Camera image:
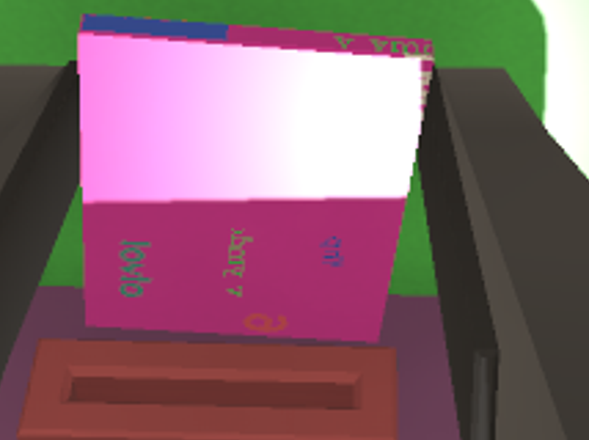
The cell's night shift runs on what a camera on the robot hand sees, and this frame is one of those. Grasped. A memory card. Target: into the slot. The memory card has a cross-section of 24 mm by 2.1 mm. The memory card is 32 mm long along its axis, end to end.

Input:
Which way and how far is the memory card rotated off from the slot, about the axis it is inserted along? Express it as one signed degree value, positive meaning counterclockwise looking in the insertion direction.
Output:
+1.8°
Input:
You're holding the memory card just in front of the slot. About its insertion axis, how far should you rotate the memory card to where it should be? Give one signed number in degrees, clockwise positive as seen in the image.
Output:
+1.8°
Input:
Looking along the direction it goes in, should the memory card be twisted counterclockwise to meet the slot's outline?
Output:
No.
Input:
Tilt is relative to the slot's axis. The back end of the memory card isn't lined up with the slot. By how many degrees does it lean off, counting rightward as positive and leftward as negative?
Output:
+5.3°
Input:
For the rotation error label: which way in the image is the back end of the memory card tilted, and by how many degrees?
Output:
Right, 5.3°
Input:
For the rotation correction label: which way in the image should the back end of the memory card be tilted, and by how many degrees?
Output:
Left, 5.3°
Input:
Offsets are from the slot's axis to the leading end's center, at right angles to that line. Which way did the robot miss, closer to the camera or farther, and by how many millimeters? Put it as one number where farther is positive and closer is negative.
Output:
+0.7 mm
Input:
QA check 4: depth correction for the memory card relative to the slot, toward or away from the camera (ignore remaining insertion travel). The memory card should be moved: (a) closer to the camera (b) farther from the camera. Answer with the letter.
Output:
a
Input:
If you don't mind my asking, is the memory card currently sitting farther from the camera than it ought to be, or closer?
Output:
farther
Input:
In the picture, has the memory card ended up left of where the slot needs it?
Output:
No
